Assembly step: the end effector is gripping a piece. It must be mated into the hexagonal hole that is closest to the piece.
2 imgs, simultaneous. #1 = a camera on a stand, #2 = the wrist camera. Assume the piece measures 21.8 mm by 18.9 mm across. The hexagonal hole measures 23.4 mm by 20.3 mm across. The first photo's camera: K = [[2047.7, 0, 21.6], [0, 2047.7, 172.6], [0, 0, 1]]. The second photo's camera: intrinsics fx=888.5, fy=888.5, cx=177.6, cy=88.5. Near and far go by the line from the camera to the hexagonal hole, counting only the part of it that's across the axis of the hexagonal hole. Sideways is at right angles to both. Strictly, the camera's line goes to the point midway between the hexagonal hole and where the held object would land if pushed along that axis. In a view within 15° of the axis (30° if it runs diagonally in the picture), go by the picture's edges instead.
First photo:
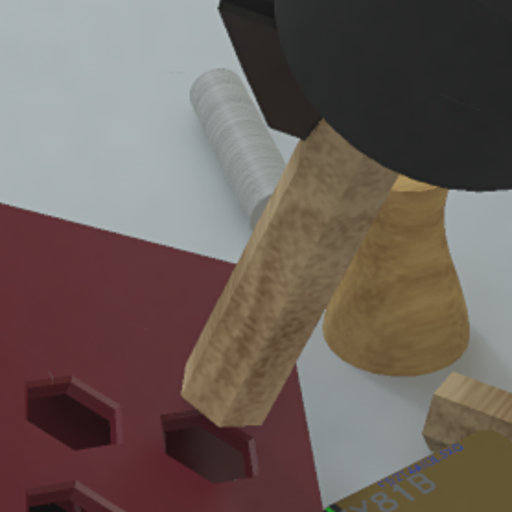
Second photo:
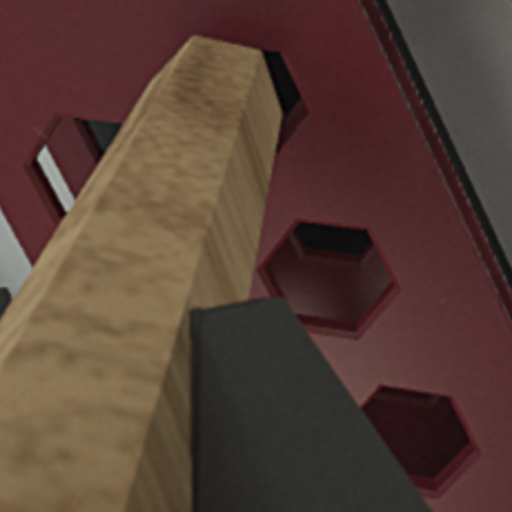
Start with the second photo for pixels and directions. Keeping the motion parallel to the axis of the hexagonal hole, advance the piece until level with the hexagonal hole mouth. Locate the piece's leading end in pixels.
(226, 81)

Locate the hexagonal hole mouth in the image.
(241, 106)

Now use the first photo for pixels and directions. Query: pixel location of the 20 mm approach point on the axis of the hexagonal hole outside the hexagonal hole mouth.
(241, 377)

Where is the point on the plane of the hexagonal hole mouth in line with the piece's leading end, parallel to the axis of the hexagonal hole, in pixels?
(206, 430)

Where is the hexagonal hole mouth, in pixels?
(209, 445)

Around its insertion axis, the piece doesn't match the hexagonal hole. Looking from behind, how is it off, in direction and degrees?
Clockwise by 9°

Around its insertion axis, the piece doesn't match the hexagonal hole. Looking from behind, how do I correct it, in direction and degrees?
Counter-clockwise by 9°

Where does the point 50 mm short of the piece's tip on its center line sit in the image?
(311, 227)

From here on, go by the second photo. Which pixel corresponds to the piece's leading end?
(215, 97)

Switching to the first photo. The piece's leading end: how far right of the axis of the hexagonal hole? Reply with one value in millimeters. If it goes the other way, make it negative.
-2

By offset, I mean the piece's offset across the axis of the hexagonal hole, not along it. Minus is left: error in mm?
-2 mm

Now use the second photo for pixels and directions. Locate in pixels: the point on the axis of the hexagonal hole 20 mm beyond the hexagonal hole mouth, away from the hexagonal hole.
(221, 143)

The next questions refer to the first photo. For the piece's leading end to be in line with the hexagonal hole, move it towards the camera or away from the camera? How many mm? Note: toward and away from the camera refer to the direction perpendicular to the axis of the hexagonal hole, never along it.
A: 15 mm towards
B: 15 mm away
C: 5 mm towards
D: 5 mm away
C

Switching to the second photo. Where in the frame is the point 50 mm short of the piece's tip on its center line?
(154, 251)

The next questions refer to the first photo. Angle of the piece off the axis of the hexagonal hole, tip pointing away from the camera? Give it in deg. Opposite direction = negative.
+4

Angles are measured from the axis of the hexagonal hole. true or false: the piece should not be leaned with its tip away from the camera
true

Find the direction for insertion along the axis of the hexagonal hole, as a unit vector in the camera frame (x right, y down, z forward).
[-0.30, 0.80, 0.52]

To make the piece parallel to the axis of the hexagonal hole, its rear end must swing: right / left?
Left

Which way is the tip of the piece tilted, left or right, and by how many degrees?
Left, 2 degrees

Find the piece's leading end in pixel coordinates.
(223, 394)

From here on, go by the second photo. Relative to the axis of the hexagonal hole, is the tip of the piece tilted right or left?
Left

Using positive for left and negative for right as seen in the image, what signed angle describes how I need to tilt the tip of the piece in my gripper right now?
-4°
